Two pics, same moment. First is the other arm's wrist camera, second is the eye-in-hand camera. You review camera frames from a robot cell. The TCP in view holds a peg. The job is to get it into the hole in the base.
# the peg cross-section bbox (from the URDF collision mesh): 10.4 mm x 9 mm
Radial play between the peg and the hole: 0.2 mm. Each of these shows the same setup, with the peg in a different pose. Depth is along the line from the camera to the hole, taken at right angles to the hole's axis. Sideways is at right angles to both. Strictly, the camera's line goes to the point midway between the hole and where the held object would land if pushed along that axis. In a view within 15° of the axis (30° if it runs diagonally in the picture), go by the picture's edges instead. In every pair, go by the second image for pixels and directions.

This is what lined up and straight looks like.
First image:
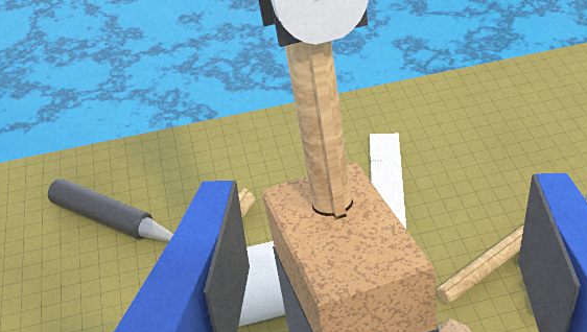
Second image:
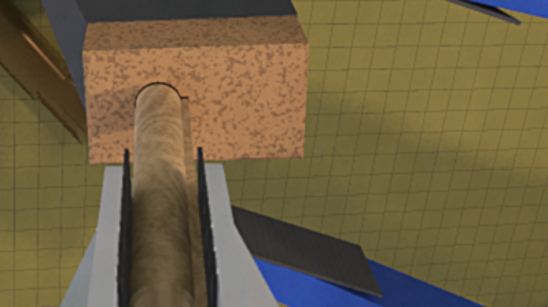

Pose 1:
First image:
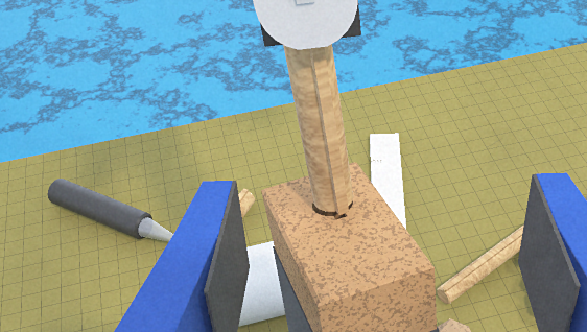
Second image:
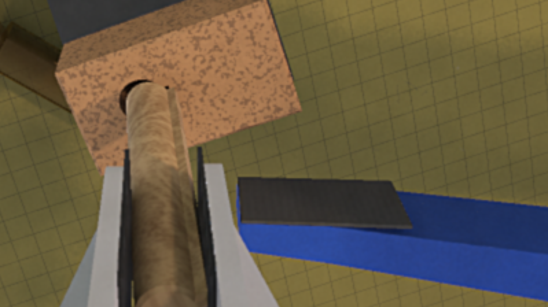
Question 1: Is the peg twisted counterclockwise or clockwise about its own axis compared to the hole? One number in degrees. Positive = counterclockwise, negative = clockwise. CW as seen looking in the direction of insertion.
3
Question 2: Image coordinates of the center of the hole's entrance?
[142, 101]
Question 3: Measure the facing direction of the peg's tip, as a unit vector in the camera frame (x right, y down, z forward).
[0.00, -0.46, 0.89]

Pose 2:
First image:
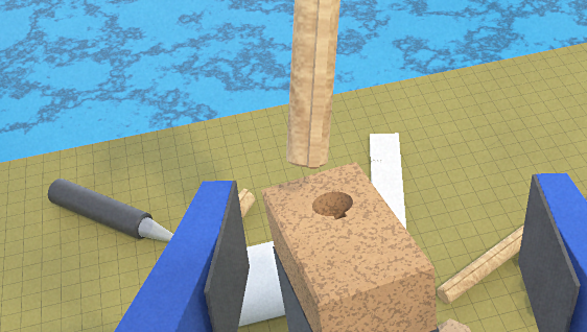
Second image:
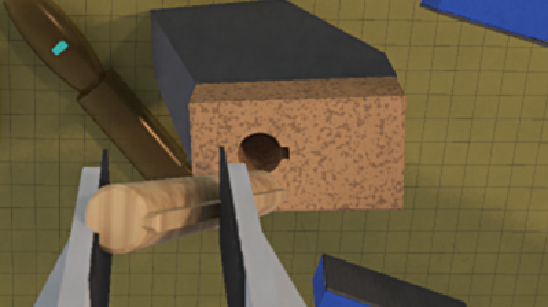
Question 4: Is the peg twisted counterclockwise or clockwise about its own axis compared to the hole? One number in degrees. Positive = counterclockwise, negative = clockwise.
-3
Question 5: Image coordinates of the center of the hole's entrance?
[259, 153]
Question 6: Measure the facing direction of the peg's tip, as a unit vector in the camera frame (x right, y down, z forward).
[0.41, -0.03, 0.91]

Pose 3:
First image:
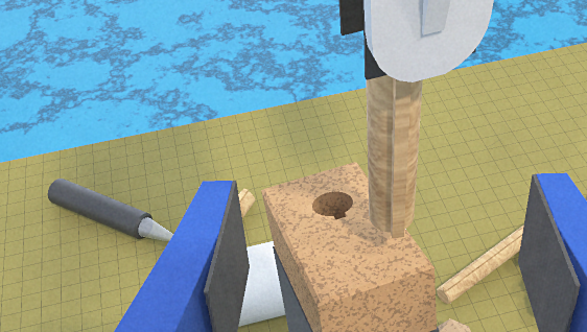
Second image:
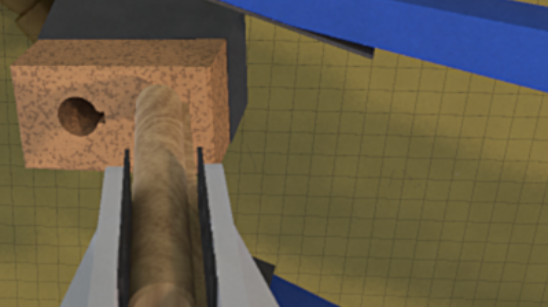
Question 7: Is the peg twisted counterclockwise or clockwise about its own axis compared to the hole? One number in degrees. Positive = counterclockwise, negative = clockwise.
-11
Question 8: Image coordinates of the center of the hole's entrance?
[78, 116]
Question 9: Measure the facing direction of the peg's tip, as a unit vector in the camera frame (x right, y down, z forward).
[0.04, -0.45, 0.89]

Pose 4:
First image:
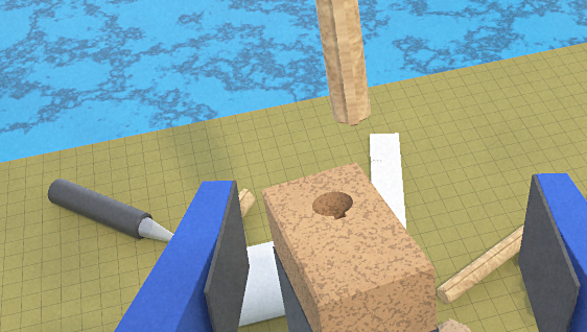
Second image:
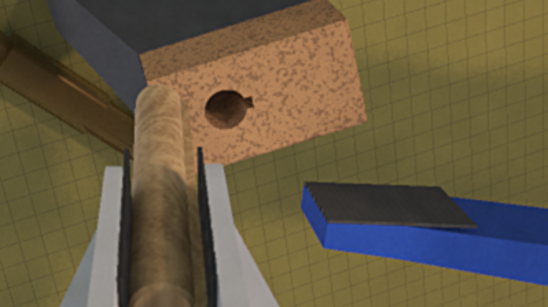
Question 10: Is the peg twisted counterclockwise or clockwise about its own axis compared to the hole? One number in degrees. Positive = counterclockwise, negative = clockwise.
-14
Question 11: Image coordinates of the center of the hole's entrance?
[225, 109]
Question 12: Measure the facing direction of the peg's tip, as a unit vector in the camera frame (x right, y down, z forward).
[0.04, -0.45, 0.89]

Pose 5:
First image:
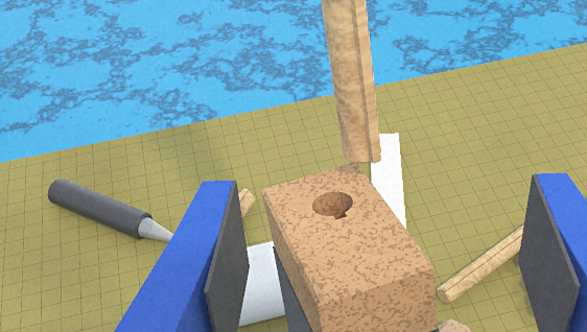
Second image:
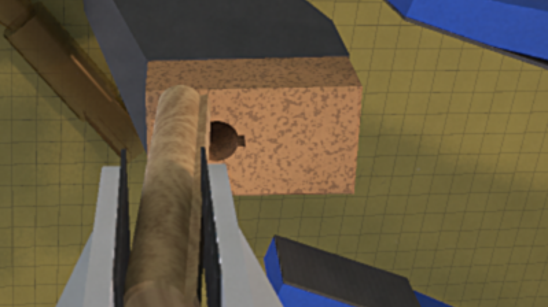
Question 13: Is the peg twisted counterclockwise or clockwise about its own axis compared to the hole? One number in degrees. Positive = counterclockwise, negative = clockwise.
15
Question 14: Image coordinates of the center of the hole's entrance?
[216, 141]
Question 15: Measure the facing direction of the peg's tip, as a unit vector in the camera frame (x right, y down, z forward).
[0.11, -0.45, 0.89]
